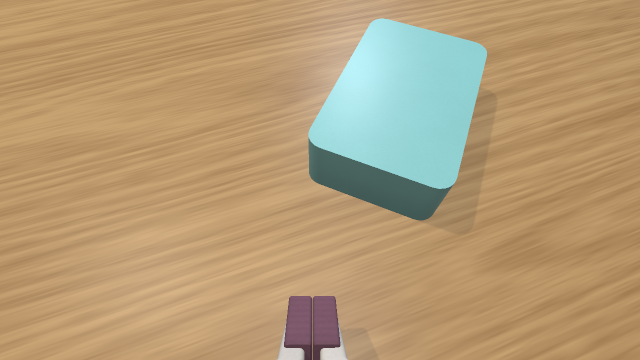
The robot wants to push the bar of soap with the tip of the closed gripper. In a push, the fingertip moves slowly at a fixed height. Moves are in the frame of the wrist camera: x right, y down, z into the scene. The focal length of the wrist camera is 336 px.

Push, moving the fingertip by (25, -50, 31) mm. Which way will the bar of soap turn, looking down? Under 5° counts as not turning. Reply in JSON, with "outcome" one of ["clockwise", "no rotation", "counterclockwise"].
{"outcome": "no rotation"}
